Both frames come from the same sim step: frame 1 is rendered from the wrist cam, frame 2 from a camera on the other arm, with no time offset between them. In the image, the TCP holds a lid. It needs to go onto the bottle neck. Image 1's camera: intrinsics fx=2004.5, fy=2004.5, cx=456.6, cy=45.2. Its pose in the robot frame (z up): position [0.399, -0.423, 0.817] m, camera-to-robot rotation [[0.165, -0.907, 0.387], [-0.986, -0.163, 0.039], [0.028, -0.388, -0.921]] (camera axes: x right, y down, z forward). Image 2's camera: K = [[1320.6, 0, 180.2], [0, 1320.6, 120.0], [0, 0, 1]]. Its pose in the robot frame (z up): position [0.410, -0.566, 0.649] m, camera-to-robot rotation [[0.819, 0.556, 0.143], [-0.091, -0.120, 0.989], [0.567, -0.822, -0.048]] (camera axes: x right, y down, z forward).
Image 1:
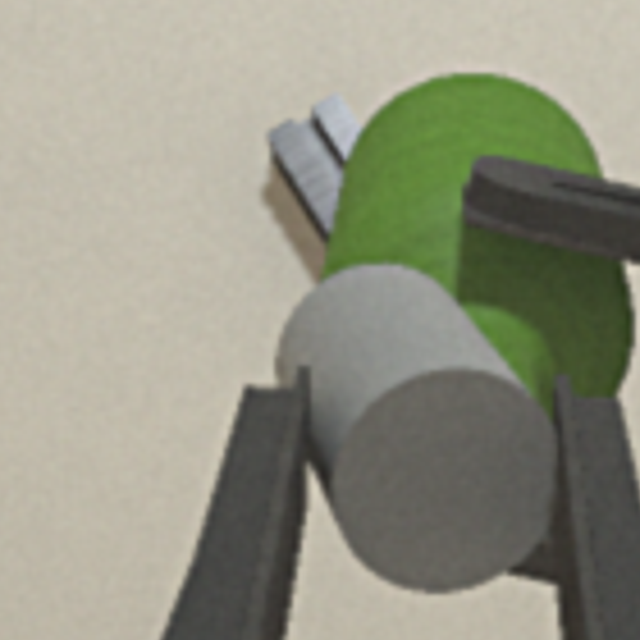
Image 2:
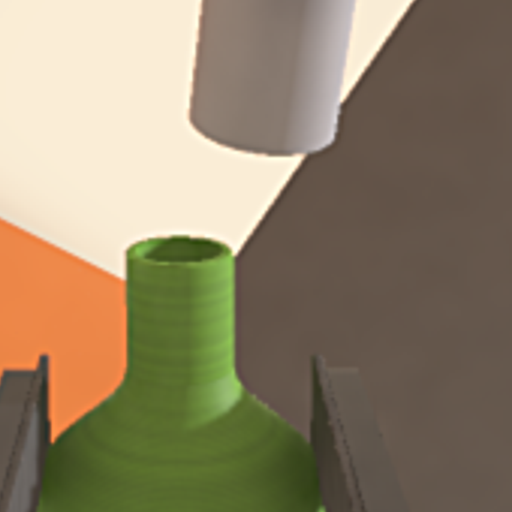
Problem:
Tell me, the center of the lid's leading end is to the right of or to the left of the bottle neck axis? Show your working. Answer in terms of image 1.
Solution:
Leading end at x=373, y=359, bottle neck at x=476, y=436
Gap along the axis ≈ 11.6 mm
Pushed straight on, it lands at x=379, y=313
Its miss has a component of 102.8 px to the left
Scale that way ≈ 10.77 px/mm
Offset = 102.8 / 10.77 = 9.5 mm
=> left
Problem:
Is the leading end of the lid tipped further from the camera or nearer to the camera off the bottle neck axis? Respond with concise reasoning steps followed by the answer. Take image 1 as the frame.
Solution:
Leading end at x=373, y=359
20 mm back along its center line: x=423, y=441
If it were straight, that would be at x=362, y=456
The difference has a component of 14.6 px nearer to the camera
At about 12.11 px/mm, that's 14.6 / 12.11 = 1.2 mm
Its tail end leans asin(1.2 / 20) = 3° that way, so its leading end points further from the camera
=> further
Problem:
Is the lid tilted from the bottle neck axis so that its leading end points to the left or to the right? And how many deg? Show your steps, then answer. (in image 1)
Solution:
Leading end at x=373, y=359
20 mm back along its center line: x=423, y=441
If it were straight, that would be at x=362, y=456
The difference has a component of 60.6 px to the right
At about 13.0 px/mm, that's 60.6 / 13.0 = 4.7 mm
Its tail end leans asin(4.7 / 20) = 14° that way, so its leading end points to the left
=> left, 14°
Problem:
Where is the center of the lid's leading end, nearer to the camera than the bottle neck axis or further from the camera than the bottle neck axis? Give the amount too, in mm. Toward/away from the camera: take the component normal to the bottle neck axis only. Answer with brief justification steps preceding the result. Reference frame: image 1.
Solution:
Image 1: leading end at x=373, y=359, bottle neck at x=476, y=436
Image 2: leading end at x=261, y=125, bottle neck at x=179, y=249
Let g be the gap along the axis, d the offset away from image 1's camera, and s the offset to the right in image 1
s ≈ -9.5 mm
In image 1 it looks -6.7 mm out along the axis: 0.4 g + 0.91 d + 0.06 s = -6.7
In image 2 it looks 14.5 mm out along the axis: 0.96 g - 0.06 d - 0.28 s = 14.5
Solving: g = 11.6 mm, d = -11.8 mm
=> nearer, 11.8 mm
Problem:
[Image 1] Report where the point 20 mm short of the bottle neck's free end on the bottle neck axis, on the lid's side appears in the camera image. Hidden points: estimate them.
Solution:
x=478, y=534
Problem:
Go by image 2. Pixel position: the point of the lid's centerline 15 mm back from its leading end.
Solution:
x=277, y=4
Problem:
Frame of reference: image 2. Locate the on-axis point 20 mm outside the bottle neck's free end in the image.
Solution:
x=178, y=70
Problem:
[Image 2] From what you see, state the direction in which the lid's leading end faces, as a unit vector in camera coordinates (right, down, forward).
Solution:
[-0.10, 0.91, 0.40]
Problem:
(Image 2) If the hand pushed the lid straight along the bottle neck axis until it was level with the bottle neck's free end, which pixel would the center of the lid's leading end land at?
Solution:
x=260, y=221
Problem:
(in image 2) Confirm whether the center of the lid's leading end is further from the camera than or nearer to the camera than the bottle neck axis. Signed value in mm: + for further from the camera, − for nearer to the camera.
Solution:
+12.0
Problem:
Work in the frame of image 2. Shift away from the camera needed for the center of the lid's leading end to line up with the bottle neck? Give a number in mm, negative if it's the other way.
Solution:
-12.0
